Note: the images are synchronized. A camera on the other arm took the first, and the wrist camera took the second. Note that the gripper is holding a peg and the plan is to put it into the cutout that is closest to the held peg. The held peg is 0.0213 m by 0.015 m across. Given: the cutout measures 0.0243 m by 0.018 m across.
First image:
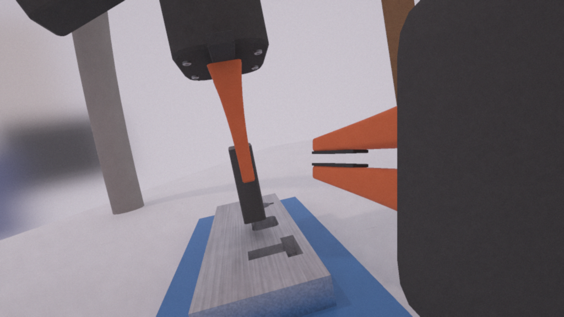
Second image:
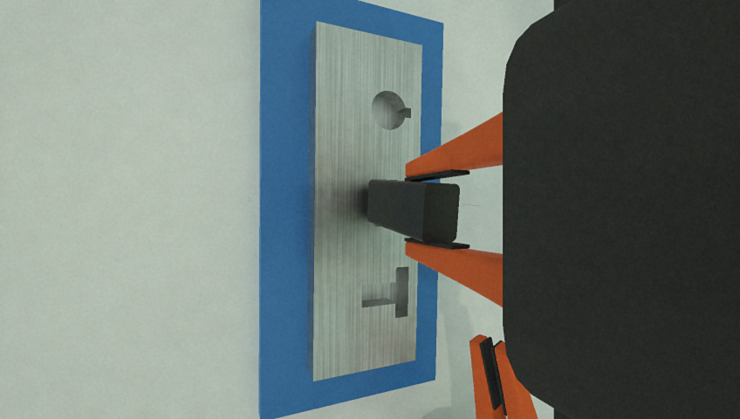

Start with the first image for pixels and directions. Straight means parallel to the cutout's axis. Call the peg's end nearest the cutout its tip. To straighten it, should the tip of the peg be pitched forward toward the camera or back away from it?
The tip should be pitched forward toward the camera.
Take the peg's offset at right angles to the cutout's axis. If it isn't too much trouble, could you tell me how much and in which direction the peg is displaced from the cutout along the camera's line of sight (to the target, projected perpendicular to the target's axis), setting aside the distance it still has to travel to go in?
0.9 mm away from the camera
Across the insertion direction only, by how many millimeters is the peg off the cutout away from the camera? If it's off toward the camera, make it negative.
+0.9 mm
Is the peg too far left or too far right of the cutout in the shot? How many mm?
Left, 5.9 mm
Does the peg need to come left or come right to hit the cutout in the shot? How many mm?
Right, 5.9 mm
